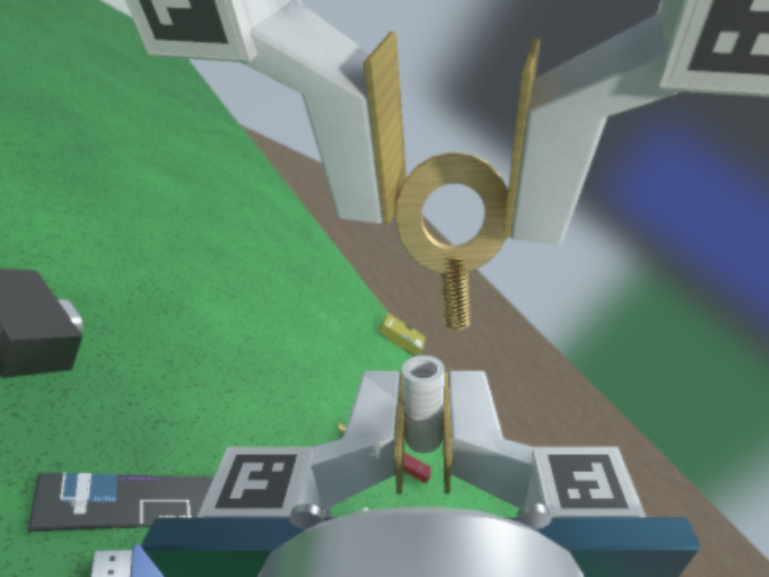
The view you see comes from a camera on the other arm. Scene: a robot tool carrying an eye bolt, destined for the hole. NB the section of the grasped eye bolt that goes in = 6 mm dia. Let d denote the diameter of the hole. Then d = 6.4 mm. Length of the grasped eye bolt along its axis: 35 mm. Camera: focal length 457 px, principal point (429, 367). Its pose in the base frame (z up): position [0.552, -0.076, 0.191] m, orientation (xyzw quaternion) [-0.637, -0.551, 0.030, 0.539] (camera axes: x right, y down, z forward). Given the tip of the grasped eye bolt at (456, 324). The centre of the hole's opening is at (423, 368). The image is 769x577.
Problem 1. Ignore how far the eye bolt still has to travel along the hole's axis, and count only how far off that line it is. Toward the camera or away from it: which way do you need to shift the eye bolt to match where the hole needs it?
Toward
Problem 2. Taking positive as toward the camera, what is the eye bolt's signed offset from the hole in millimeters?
-7.4 mm
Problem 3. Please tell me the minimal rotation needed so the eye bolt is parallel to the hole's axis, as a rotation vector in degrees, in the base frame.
[1, 9, 6]
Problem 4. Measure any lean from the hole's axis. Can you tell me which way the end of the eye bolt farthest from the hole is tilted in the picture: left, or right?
Left
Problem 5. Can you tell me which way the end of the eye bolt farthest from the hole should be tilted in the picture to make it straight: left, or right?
Right
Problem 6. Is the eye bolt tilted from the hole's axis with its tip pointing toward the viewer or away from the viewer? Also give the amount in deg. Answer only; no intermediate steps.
toward, 10°
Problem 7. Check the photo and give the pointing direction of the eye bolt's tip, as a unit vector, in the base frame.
[0.28, 0.53, -0.80]
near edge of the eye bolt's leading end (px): (456, 330)
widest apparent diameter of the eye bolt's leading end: 25 px
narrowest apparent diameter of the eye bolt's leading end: 11 px
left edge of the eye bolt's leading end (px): (443, 325)
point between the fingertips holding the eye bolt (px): (451, 211)
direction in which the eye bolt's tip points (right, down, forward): [0.06, 0.86, 0.50]
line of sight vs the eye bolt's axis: 65°
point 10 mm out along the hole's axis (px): (422, 332)
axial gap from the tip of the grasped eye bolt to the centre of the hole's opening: 7.0 mm
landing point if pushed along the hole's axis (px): (455, 349)
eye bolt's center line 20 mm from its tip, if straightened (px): (460, 240)
